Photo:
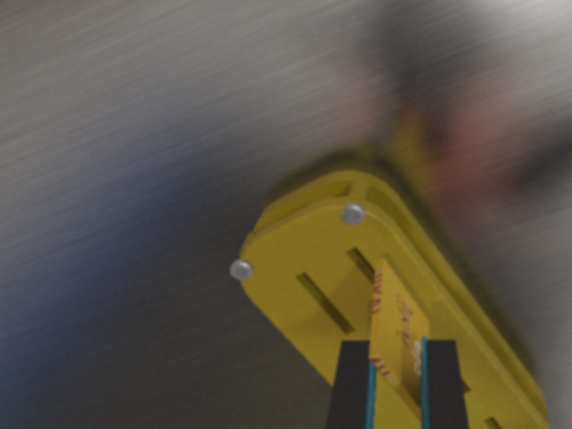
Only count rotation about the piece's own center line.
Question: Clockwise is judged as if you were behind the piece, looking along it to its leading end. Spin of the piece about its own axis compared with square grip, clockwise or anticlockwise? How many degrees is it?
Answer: anticlockwise, 30.3 degrees

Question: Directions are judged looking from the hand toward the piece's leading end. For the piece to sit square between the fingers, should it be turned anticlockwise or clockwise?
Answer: clockwise
